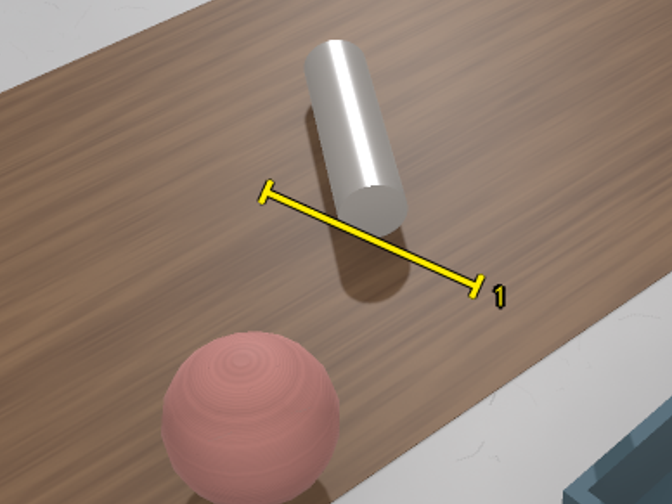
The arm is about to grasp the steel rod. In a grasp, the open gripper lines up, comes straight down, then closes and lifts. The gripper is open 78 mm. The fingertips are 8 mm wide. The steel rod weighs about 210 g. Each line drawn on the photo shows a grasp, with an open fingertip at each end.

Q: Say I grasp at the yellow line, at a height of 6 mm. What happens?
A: A finger catches its edge, and pushes it aside.
